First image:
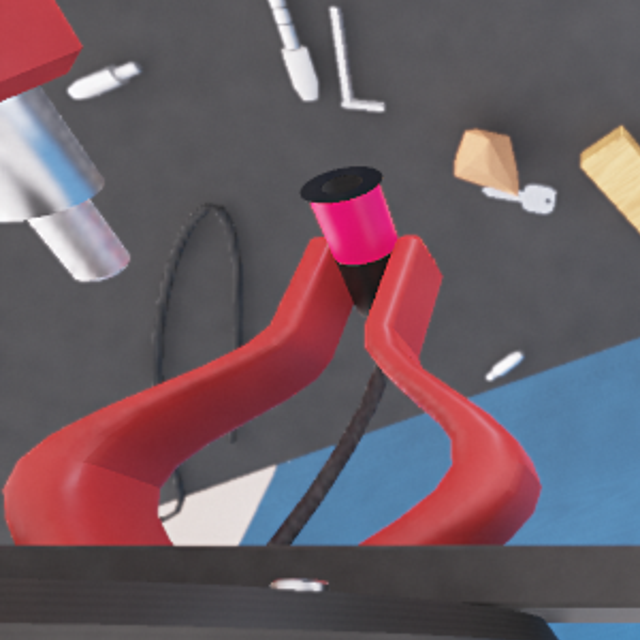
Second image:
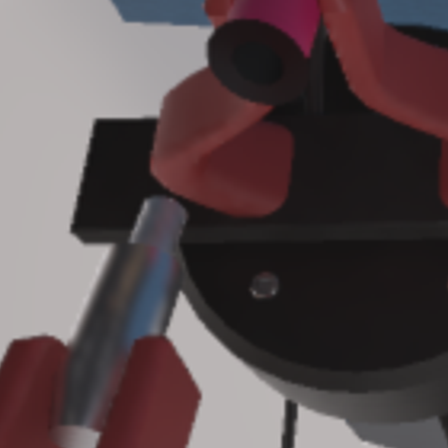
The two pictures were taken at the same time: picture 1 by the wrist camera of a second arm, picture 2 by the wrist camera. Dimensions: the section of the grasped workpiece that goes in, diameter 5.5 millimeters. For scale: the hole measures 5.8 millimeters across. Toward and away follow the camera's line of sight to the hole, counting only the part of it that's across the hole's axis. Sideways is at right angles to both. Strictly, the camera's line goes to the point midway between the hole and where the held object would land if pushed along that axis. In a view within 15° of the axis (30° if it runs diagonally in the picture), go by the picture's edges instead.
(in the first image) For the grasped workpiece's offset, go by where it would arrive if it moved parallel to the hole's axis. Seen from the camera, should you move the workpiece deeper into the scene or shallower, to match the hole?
Deeper
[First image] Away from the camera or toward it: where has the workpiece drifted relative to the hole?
Toward it
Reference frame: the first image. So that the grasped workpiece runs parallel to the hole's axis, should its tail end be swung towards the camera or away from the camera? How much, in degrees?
away, 2°
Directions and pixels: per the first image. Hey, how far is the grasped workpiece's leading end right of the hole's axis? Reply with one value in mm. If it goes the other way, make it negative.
-28.6
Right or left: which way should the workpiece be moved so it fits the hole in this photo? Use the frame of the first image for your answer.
right
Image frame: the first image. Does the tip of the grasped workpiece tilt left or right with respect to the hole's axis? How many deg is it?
right, 1°
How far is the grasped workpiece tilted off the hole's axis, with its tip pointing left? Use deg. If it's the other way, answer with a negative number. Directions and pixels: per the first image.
-1
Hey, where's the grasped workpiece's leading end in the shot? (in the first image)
[106, 270]
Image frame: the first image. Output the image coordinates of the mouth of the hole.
[342, 184]
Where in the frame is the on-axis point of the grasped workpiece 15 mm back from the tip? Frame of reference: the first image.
[25, 165]
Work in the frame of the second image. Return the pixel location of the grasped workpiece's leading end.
[167, 207]
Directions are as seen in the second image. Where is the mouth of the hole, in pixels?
[258, 63]
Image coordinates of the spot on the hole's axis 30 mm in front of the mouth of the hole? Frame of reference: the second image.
[187, 251]
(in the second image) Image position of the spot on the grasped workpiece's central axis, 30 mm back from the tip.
[96, 394]
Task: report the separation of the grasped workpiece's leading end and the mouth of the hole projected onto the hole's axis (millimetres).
0.2 mm
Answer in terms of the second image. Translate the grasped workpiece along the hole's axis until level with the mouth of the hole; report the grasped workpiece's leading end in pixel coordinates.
[167, 205]
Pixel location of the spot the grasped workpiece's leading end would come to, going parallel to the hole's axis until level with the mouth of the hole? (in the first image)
[107, 272]
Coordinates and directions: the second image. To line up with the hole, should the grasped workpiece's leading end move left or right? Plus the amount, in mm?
right, 3.6 mm
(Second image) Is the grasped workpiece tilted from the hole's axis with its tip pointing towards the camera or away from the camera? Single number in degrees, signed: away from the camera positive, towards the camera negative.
-1
